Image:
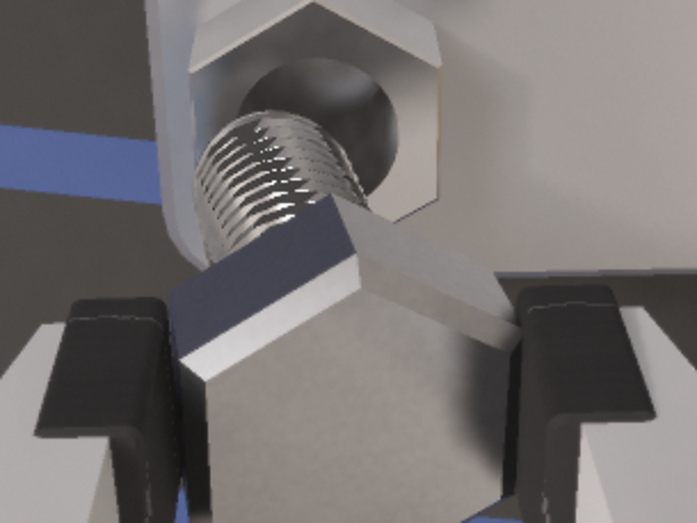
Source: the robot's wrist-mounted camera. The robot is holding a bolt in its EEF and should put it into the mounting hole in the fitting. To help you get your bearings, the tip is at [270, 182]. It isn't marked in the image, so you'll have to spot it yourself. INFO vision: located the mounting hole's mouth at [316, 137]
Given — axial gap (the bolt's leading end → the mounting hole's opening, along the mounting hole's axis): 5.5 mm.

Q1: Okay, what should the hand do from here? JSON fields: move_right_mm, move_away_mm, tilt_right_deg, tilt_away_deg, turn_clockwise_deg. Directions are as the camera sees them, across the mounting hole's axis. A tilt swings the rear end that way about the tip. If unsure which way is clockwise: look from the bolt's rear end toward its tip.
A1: {"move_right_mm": 4.5, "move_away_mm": -2.8, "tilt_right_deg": -9, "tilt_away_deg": 1, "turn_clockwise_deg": 0}
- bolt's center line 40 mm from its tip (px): [340, 386]
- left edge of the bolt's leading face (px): [197, 184]
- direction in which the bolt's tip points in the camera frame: [-0.17, -0.50, 0.85]
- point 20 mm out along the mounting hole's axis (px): [316, 221]
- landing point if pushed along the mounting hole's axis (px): [271, 161]
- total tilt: 9°
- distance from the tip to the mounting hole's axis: 5.3 mm
